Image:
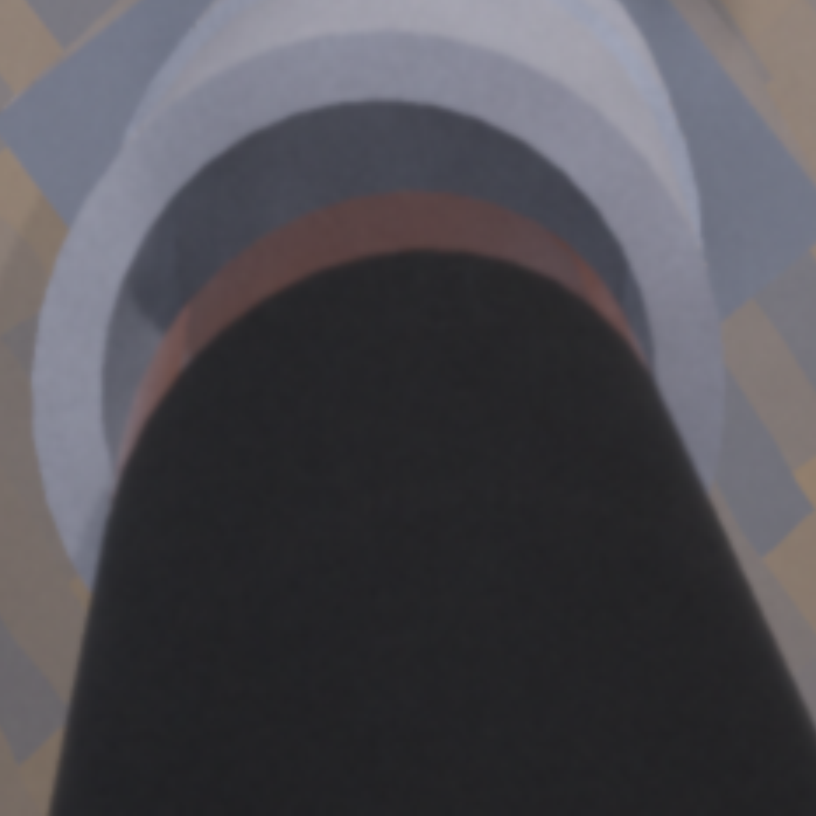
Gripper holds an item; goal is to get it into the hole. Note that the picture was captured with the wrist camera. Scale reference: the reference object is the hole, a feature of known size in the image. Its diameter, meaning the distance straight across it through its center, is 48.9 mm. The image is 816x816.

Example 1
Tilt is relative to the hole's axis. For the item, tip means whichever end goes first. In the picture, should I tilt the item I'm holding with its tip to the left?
No
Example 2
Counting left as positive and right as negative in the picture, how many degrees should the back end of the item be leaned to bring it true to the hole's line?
10°
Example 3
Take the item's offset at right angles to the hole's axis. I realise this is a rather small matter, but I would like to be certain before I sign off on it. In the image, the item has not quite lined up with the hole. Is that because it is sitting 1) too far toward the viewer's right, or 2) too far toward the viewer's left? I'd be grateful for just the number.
1
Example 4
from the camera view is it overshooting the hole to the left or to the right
to the right
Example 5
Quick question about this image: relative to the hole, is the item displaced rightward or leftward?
It's displaced rightward.
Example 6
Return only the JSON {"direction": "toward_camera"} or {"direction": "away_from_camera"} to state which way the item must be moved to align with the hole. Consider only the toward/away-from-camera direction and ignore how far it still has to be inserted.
{"direction": "toward_camera"}
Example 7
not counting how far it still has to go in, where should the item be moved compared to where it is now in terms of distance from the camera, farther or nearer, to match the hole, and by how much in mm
nearer, 1 mm
